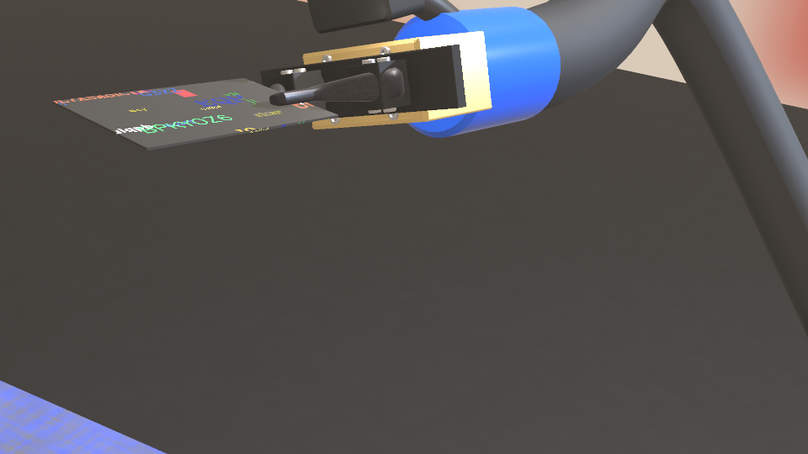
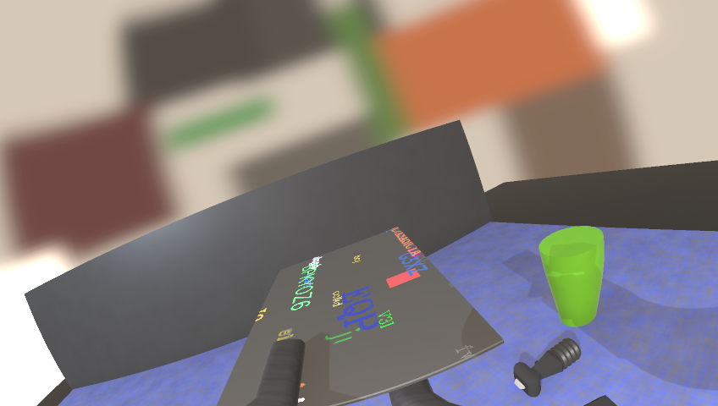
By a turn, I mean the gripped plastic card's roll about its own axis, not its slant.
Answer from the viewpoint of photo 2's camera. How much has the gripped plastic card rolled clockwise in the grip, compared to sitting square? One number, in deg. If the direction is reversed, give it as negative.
-20
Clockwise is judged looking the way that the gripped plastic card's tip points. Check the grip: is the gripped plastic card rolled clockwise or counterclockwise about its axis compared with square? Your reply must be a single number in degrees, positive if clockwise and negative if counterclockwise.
-20
